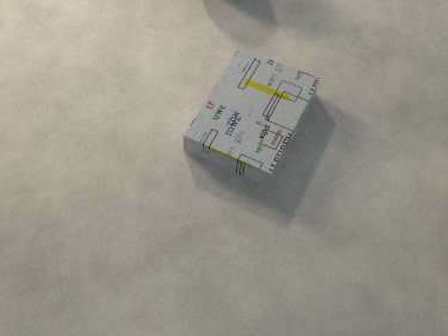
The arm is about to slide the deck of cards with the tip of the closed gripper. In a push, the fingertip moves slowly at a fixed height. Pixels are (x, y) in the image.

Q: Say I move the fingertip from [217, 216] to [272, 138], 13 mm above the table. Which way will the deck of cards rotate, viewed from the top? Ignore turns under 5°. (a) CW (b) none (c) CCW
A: c
